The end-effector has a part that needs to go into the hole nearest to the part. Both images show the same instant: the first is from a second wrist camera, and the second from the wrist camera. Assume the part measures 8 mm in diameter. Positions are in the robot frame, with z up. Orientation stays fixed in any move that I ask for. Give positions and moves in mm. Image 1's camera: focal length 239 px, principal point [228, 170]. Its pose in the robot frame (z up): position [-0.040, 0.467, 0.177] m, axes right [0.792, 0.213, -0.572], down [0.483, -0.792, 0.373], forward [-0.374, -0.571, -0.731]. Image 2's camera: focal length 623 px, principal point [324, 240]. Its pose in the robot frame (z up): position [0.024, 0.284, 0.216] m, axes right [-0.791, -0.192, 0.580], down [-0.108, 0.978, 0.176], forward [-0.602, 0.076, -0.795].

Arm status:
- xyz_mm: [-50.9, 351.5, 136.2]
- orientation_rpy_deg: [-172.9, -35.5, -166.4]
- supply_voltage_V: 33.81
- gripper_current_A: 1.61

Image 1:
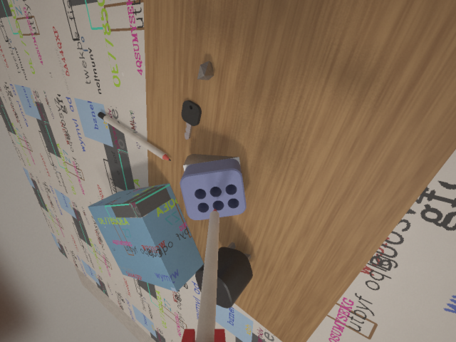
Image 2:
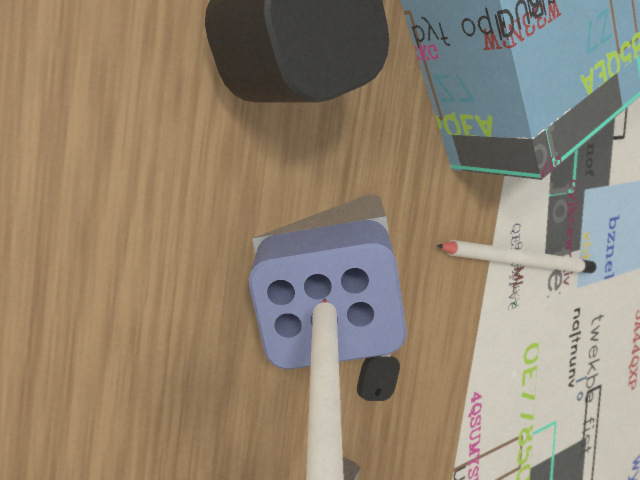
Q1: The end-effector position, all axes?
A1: [-50.9, 351.5, 136.2]

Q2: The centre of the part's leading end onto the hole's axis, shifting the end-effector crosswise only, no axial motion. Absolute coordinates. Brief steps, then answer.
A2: Now at [-50.9, 351.5, 136.2]
Move by [2.4, -0.8, -1.3]
x: -50.9 + 2.4 = -48.5
y: 351.5 - 0.8 = 350.7
z: 136.2 - 1.3 = 134.9
Answer: [-48.5, 350.7, 134.9]

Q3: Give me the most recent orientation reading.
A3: [-172.9, -35.5, -166.4]

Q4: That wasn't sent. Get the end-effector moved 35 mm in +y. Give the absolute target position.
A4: [-50.9, 386.5, 136.2]
